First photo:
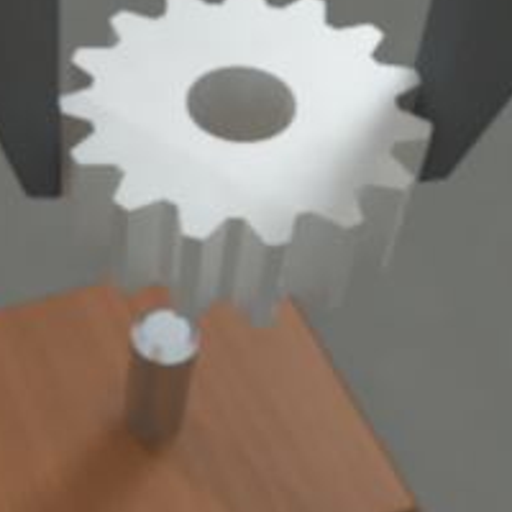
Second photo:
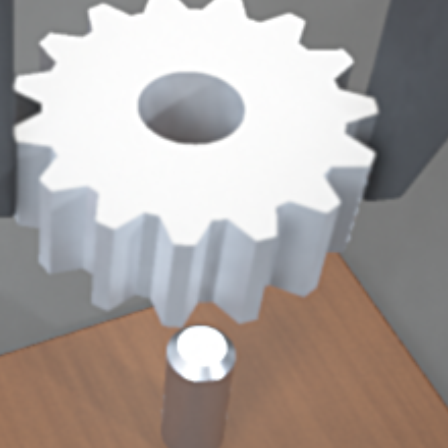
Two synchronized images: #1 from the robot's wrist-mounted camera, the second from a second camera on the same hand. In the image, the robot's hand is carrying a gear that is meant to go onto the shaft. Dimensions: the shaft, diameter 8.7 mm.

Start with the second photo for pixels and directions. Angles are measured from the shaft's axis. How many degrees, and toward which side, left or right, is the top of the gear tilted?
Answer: 2 degrees, right

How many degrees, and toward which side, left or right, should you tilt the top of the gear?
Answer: 2 degrees, left

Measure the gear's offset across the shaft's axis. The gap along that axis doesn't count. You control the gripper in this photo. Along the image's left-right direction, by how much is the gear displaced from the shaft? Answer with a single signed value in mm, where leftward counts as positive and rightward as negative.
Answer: +4.3 mm

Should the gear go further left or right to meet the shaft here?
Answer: right

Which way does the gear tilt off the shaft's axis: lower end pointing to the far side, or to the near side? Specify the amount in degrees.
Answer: near side, 1°
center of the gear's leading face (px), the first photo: (228, 189)
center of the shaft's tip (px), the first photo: (166, 329)
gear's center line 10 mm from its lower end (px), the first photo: (237, 127)
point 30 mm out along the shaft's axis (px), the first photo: (191, 175)
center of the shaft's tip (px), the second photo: (201, 346)
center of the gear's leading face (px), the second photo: (179, 192)
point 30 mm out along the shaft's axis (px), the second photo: (219, 192)
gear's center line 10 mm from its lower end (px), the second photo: (187, 131)
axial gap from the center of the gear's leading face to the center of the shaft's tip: 29.0 mm
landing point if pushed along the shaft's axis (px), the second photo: (167, 339)
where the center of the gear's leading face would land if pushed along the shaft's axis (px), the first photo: (199, 336)

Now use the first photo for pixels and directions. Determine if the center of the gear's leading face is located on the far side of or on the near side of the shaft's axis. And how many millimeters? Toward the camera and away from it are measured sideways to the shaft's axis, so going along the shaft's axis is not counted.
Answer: near side, 0.2 mm

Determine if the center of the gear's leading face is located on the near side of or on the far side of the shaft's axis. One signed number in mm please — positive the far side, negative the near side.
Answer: -0.2
